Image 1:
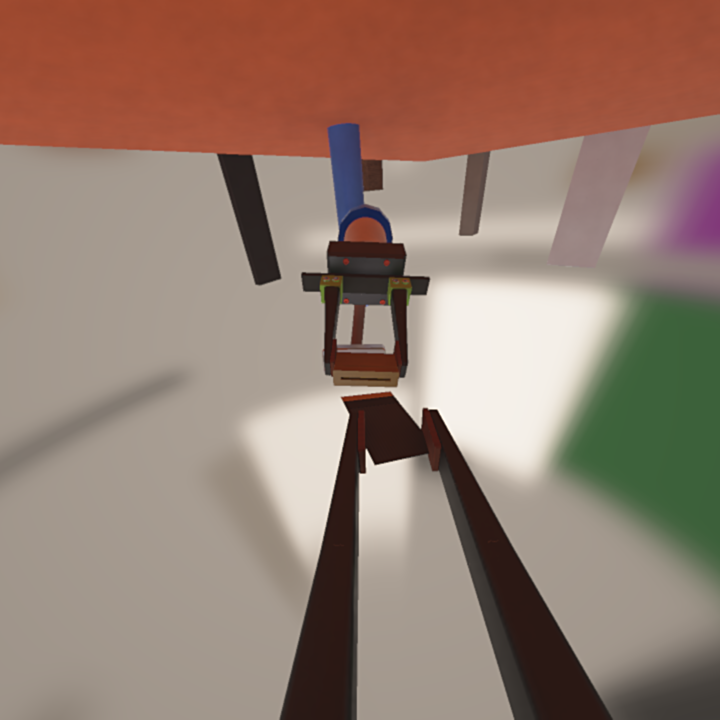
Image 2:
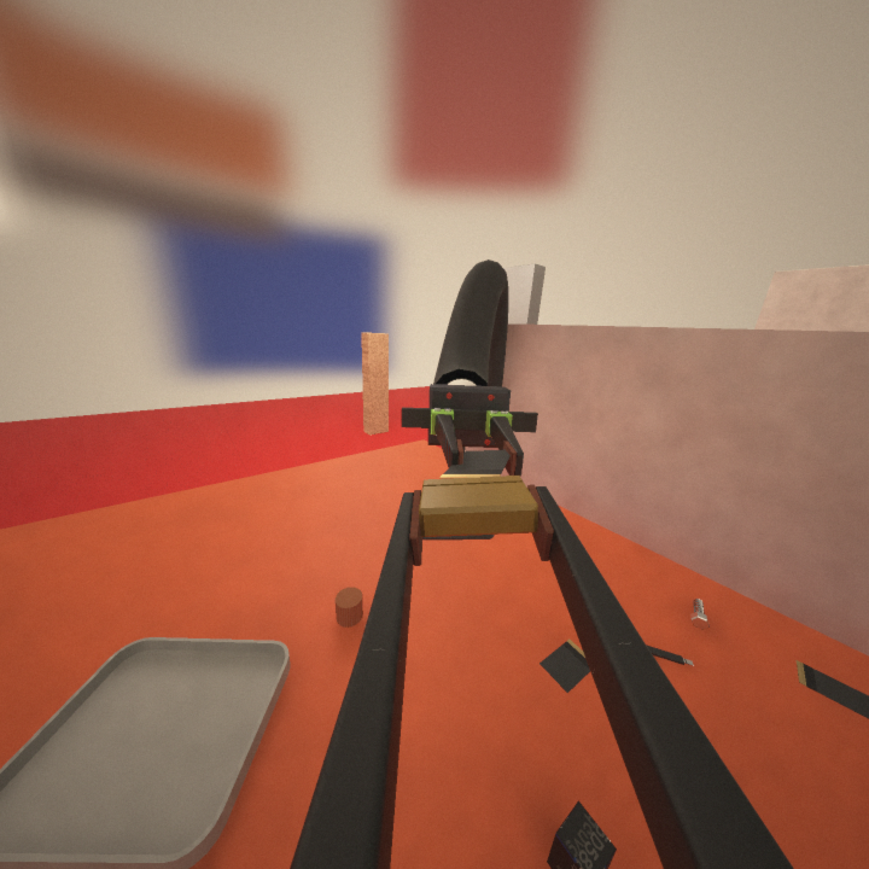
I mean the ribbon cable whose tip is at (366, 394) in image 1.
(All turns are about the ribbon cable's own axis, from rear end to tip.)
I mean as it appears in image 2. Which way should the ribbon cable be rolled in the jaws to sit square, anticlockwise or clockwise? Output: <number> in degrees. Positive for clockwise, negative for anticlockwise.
11
